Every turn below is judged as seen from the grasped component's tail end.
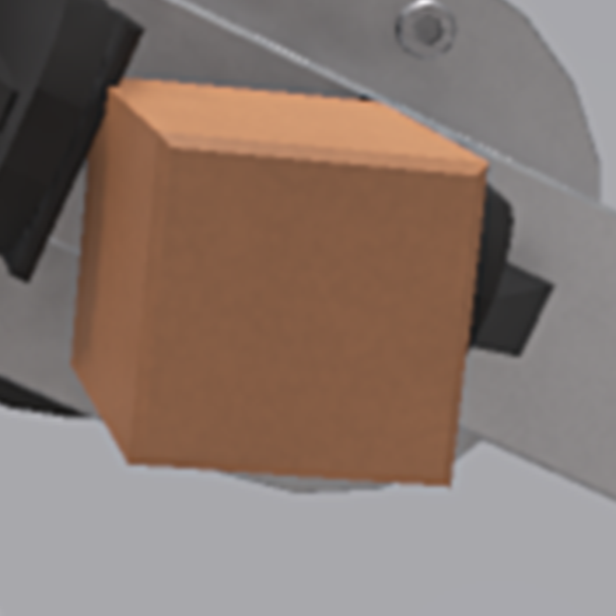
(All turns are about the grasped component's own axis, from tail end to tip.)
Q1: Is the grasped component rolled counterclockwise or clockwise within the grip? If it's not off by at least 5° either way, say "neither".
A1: clockwise
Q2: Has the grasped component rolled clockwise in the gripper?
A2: yes
